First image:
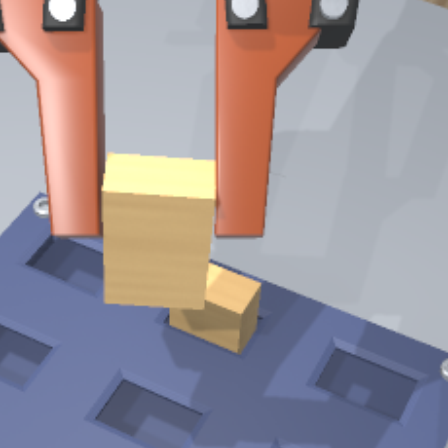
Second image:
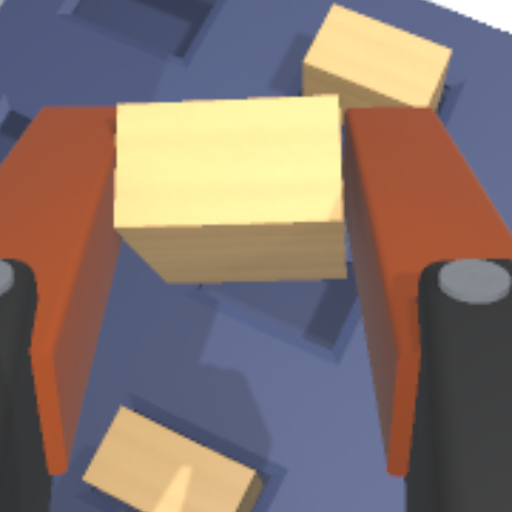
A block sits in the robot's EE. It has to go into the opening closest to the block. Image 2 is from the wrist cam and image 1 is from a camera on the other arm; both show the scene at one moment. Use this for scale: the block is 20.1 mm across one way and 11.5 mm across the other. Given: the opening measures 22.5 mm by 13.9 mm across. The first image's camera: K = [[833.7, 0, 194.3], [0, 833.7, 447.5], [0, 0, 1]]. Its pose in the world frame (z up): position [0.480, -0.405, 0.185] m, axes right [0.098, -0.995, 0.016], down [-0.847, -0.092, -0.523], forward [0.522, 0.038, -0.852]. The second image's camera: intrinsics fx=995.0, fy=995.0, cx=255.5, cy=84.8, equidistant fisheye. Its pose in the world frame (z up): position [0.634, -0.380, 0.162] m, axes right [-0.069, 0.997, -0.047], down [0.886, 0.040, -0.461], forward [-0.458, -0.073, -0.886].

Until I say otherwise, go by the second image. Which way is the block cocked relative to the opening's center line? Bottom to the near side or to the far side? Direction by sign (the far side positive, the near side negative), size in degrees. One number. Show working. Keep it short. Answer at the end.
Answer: Bottom at (256, 231)
20 mm back along its center line: (235, 182)
If it were straight, that would be at (246, 162)
The difference has a component of 18.0 px to the near side
At about 9.75 px/mm, that's 18.0 / 9.75 = 1.8 mm
Its upper end leans asin(1.8 / 20) = 5° that way, so its bottom points to the far side
So: 5

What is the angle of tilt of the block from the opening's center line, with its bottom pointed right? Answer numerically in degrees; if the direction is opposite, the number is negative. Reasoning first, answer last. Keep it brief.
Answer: Bottom at (256, 231)
20 mm back along its center line: (235, 182)
If it were straight, that would be at (246, 162)
The difference has a component of 12.7 px left
At about 10.58 px/mm, that's 12.7 / 10.58 = 1.2 mm
Its upper end leans asin(1.2 / 20) = 3° that way, so its bottom points right
So: 3

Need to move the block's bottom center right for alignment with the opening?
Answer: Yes

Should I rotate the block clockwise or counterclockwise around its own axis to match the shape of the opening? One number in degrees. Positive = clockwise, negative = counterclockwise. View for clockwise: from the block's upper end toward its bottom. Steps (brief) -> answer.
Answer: Across its bottom, its midline runs from (168, 234) to (344, 228)
Matched to the opening, that would run from (178, 196) to (337, 267)
So it's rolled about 26° counterclockwise
So: 26

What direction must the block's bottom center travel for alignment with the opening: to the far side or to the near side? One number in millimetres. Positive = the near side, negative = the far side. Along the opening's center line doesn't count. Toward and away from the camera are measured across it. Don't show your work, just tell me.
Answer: -5.5

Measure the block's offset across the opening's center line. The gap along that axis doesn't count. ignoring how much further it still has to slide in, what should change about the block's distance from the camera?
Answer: make it farther
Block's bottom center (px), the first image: (155, 287)
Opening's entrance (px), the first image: (148, 413)
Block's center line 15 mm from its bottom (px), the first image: (158, 228)
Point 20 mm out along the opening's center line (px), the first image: (145, 363)
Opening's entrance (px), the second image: (283, 278)
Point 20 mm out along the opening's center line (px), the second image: (280, 236)
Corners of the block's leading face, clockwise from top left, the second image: (169, 185), (343, 179), (346, 278), (168, 283)
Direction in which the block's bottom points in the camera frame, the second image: [0.10, 0.37, 0.92]
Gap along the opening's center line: 38.5 mm
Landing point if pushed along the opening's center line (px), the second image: (268, 315)
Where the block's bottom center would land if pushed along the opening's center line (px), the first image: (159, 395)

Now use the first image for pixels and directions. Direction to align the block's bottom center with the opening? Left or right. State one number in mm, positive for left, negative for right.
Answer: 2.8
